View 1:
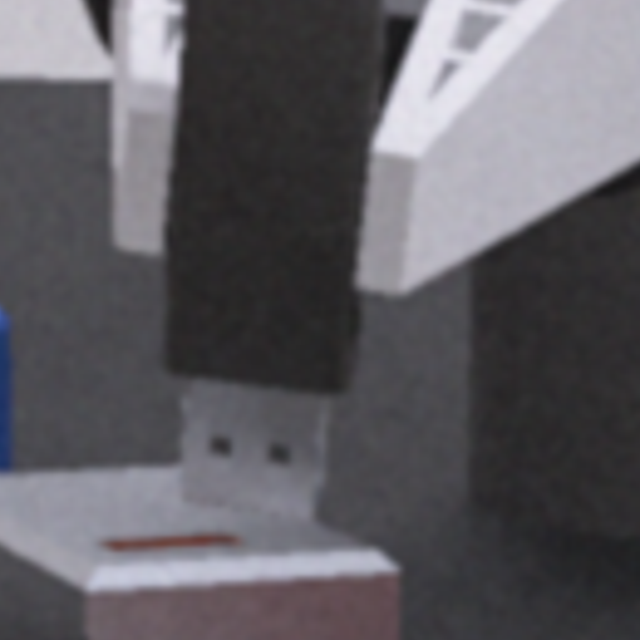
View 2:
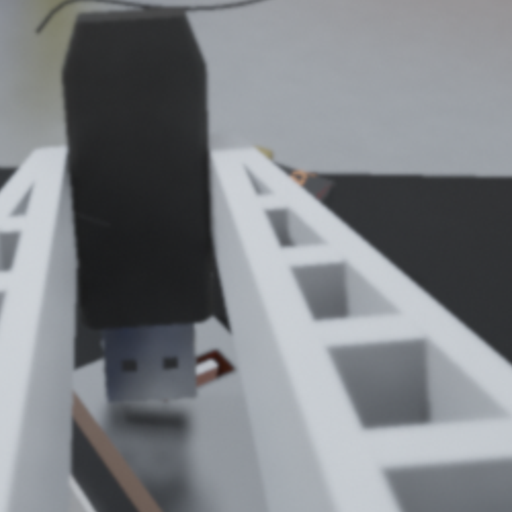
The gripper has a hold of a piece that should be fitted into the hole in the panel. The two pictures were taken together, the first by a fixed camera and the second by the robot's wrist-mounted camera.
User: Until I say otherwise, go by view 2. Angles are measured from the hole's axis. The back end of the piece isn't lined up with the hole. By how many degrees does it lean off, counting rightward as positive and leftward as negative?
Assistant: -7°
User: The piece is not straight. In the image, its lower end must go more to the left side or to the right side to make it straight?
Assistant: left
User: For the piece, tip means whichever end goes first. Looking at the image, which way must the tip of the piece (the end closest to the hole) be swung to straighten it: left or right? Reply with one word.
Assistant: left
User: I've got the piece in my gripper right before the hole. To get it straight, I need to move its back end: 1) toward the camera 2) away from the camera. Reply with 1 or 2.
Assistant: 1
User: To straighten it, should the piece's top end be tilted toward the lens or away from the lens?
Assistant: Toward the lens, 10 degrees.
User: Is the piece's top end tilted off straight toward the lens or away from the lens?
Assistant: Away from the lens, 10 degrees.
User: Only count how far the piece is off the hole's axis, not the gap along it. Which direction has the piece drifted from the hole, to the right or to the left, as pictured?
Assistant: It has drifted to the left.
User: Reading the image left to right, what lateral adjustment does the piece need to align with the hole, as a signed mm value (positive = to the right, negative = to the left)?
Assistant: +5.3 mm
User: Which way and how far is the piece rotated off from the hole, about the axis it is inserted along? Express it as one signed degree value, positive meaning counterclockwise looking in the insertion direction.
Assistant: -30°
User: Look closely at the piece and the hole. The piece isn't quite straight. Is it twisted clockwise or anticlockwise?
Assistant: clockwise
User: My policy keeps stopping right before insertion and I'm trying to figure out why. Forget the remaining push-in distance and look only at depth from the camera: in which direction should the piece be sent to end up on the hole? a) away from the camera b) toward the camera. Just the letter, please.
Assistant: a
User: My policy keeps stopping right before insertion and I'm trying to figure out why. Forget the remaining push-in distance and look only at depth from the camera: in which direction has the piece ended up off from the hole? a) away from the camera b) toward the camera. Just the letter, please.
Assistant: b
